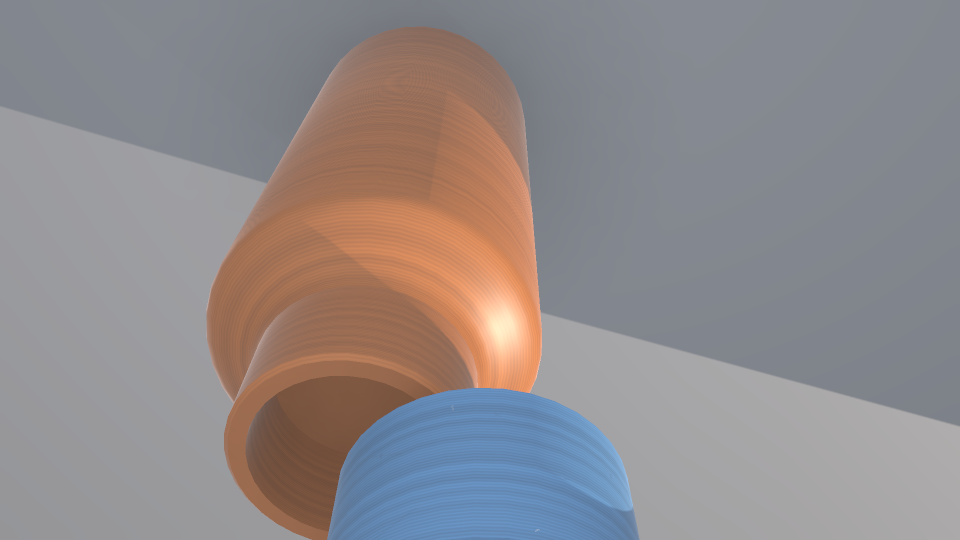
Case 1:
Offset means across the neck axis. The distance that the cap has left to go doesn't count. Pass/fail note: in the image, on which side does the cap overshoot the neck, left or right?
Right
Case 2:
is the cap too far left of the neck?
no
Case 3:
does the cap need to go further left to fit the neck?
yes
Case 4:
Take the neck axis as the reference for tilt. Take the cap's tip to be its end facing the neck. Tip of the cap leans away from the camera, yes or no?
No
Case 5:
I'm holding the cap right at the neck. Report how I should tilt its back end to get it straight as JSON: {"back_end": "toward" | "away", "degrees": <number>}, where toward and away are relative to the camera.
{"back_end": "toward", "degrees": 2}
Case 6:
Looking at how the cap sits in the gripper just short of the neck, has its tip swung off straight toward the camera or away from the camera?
Its tip has swung 2° toward the camera.
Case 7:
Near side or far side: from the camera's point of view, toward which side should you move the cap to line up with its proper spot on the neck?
Near side
